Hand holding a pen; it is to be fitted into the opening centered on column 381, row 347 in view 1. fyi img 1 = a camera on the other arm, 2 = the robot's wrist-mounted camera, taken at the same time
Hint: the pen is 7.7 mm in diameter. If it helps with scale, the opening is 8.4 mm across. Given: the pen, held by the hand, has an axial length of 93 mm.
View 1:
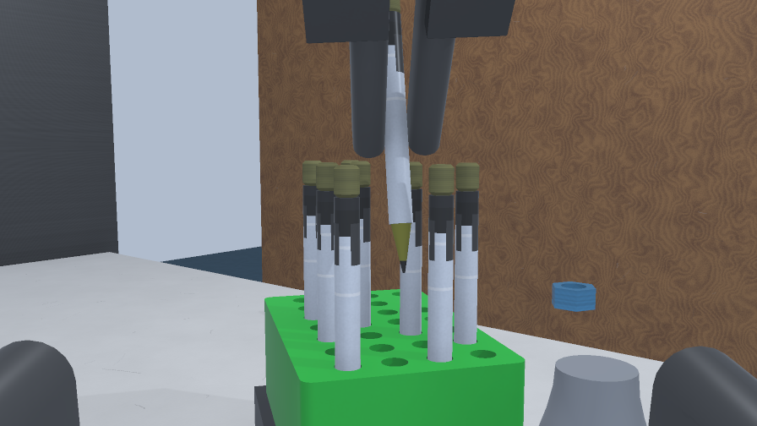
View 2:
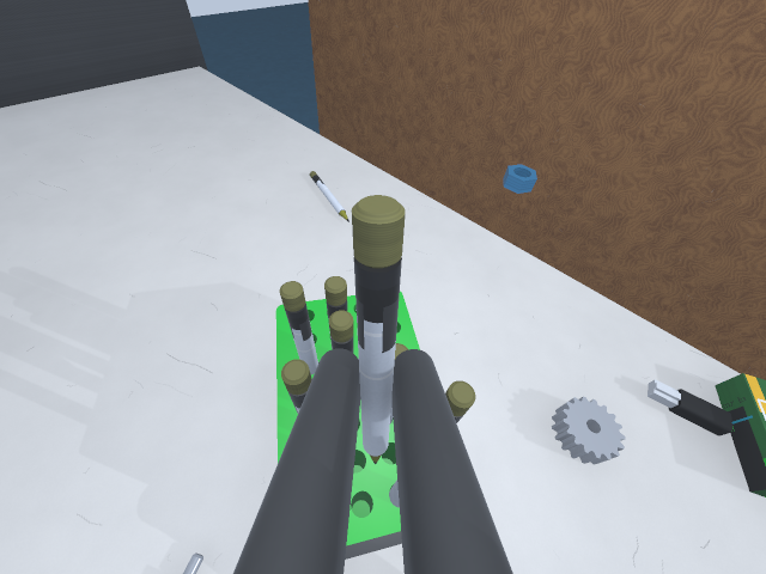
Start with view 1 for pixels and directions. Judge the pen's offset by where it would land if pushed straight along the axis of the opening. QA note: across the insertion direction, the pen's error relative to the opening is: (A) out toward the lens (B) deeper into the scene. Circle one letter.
A
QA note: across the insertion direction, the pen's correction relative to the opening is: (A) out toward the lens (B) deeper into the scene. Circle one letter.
B
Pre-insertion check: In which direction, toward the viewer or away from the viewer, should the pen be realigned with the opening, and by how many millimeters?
Away from the viewer, 4.7 mm
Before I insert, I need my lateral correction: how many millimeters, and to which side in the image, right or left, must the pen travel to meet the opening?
7.1 mm, left
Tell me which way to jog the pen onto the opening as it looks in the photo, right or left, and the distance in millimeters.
Left, 7.1 millimeters
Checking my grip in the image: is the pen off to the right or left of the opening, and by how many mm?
Right, 7.1 mm
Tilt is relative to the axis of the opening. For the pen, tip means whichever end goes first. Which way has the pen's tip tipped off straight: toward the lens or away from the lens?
Toward the lens, by 10°.
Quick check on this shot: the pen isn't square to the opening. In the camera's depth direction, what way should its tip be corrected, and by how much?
Away from the camera, 10°
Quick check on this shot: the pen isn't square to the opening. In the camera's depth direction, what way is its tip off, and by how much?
Toward the camera, 10°
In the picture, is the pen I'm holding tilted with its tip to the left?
No
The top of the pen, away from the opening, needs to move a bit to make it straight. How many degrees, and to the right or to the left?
3° to the right
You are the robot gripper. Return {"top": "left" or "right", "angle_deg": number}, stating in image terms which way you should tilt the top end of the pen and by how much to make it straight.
{"top": "right", "angle_deg": 3}
